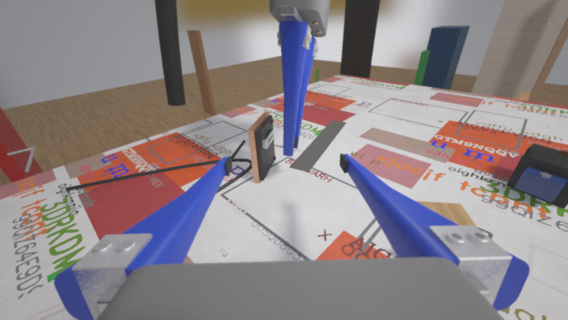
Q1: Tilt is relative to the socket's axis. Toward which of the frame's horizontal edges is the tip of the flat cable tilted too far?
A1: Toward the top edge
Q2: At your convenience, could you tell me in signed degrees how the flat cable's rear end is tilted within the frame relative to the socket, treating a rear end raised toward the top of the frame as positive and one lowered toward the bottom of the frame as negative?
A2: -9°
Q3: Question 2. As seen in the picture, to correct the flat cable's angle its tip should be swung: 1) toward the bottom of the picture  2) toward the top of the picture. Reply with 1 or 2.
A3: 1
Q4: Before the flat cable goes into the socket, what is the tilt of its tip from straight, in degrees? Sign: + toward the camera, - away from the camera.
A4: -15°
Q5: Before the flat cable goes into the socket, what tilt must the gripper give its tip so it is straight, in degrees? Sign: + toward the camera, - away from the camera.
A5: +15°
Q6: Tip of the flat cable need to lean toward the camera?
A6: Yes
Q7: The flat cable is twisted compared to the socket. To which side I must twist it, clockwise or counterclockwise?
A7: Counterclockwise
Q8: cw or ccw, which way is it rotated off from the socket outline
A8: cw
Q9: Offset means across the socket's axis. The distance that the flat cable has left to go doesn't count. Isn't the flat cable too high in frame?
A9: No
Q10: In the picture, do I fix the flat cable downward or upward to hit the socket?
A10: Fix it upward in the picture.
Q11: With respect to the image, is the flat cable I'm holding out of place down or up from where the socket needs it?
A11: down
